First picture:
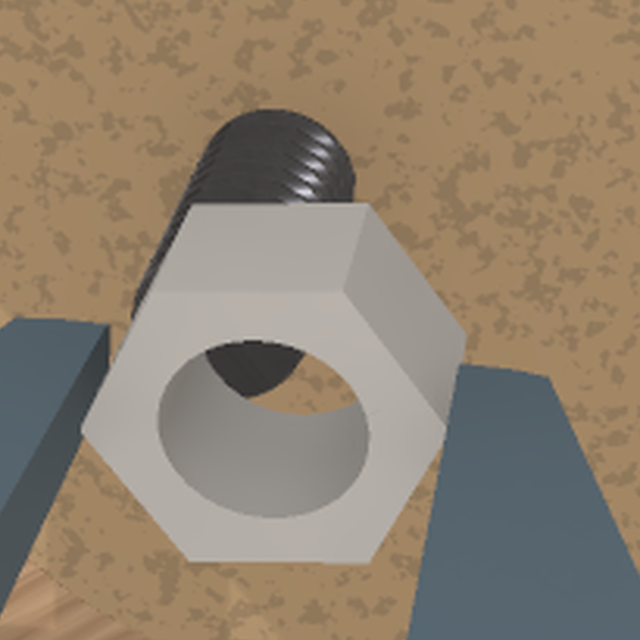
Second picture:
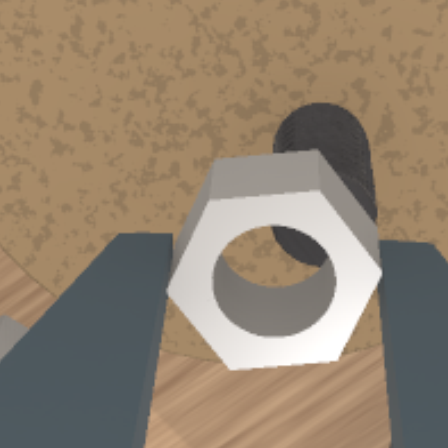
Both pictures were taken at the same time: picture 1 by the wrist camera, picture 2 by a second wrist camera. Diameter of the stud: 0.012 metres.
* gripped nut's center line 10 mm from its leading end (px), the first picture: (263, 429)
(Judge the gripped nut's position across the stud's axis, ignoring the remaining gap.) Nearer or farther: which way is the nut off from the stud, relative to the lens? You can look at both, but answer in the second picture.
Farther
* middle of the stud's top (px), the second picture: (324, 221)
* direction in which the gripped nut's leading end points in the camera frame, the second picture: [0.01, -0.26, 0.96]
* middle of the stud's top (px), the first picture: (217, 330)
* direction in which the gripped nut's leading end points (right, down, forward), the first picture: [0.06, -0.37, 0.93]
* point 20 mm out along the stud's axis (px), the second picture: (328, 318)
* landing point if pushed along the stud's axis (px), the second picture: (275, 230)
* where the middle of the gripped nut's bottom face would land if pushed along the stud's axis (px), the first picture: (298, 322)
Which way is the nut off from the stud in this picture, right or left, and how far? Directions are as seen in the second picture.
Left, 5 mm
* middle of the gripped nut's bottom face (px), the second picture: (275, 234)
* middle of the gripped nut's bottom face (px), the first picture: (295, 332)
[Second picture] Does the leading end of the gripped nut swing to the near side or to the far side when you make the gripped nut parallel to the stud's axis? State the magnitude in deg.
0.0°
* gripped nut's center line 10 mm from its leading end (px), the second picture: (274, 281)
